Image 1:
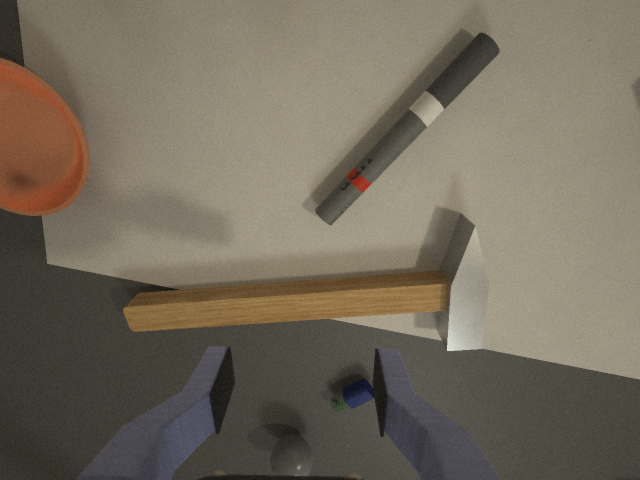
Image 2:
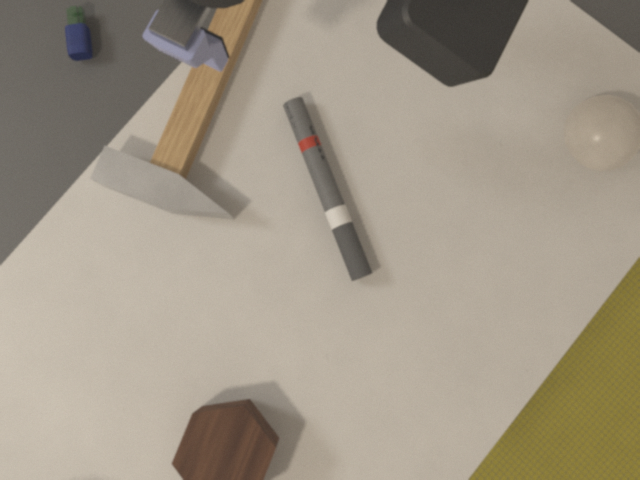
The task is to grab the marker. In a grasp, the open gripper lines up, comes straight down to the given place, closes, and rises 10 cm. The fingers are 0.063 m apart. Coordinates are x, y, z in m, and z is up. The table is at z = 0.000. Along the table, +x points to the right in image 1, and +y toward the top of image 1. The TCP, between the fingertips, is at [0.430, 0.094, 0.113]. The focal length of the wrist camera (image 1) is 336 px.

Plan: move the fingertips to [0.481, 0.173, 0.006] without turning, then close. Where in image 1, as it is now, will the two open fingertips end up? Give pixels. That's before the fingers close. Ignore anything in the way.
[341, 148] and [439, 149]

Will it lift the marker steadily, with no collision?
Yes

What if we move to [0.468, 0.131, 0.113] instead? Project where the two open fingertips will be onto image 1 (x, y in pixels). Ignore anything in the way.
[317, 295] and [474, 297]

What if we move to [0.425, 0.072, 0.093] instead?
[238, 368] and [357, 370]
